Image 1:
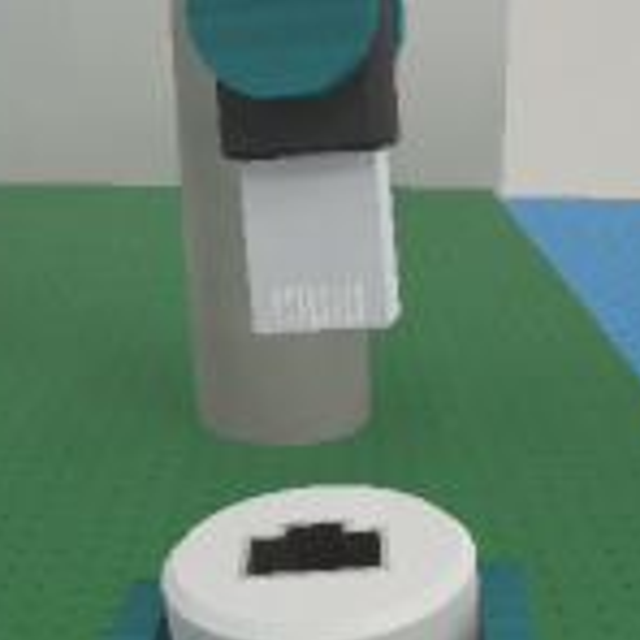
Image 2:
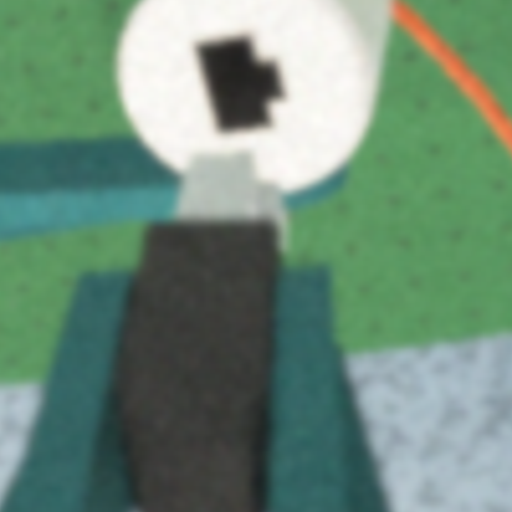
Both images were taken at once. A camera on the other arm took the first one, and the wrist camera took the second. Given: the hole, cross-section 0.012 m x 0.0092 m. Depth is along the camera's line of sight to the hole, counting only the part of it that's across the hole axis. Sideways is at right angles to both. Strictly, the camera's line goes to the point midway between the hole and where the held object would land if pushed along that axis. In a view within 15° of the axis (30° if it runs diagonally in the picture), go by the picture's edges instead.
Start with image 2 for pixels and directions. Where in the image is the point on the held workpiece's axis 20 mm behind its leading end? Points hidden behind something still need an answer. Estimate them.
[214, 311]
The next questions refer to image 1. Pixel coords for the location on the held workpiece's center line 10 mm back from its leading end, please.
[319, 210]
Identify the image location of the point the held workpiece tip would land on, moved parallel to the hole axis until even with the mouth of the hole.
[348, 538]
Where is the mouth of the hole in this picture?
[314, 553]
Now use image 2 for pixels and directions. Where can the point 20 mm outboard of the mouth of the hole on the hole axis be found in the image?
[196, 172]
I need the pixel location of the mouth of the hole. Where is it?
[234, 85]
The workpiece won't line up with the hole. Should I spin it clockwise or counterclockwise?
Spin it 10° counterclockwise.
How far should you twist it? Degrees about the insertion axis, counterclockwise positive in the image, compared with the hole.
+10
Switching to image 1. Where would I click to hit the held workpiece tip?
[328, 325]
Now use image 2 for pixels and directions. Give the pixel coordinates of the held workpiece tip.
[226, 201]
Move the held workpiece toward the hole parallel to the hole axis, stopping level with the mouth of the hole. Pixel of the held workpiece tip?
[261, 107]
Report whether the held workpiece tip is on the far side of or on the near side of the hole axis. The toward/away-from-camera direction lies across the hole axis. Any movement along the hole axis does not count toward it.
far side
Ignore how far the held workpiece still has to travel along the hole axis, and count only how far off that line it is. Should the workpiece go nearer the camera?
Yes
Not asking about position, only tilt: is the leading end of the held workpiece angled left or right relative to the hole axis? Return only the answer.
left
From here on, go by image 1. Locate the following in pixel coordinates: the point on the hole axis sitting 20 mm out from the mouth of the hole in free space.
[292, 345]
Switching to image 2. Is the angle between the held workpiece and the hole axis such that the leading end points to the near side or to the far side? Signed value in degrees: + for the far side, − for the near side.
5
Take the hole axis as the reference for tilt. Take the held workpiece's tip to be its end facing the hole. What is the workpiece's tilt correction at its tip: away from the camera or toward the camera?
The tip needs 5° toward the camera.
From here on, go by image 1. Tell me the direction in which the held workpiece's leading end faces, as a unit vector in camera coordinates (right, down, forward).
[0.07, 0.99, 0.09]
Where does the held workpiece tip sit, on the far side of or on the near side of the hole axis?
far side
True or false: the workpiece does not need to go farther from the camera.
True
